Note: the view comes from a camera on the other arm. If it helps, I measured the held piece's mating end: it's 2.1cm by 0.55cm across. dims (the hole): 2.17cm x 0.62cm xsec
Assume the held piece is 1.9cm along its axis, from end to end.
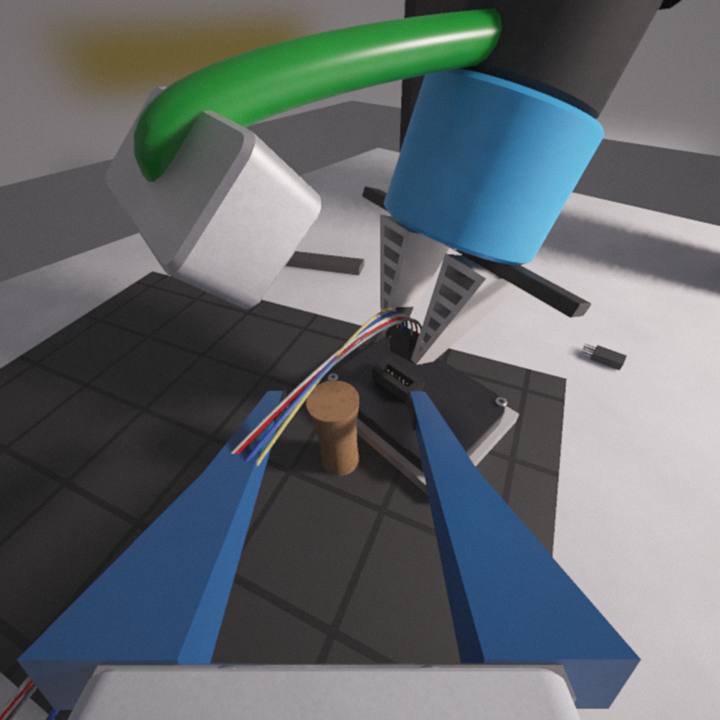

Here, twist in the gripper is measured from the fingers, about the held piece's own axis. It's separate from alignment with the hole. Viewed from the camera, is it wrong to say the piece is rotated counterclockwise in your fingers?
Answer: No
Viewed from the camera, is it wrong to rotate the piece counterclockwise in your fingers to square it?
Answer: Yes
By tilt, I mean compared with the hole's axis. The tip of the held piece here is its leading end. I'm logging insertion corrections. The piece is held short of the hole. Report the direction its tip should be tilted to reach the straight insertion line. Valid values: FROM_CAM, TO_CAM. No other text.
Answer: TO_CAM
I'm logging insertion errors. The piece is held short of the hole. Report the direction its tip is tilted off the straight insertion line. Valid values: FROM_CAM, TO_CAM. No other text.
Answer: FROM_CAM
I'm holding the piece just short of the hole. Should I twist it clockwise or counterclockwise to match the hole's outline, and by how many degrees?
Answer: Clockwise, 9.1 degrees.
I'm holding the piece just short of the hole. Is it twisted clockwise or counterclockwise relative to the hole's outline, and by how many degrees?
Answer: Counterclockwise, 9.1 degrees.
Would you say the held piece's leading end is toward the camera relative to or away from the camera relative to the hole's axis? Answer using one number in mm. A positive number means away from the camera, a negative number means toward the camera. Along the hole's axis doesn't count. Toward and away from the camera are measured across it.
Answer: 4.3
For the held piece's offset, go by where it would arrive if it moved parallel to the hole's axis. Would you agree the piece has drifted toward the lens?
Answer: No
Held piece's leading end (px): [406, 356]
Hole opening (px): [397, 374]
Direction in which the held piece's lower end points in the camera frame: [0.02, 0.66, 0.75]
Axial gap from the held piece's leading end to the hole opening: 11.7 mm
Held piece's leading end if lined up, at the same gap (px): [398, 360]
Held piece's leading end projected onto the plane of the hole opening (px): [405, 370]
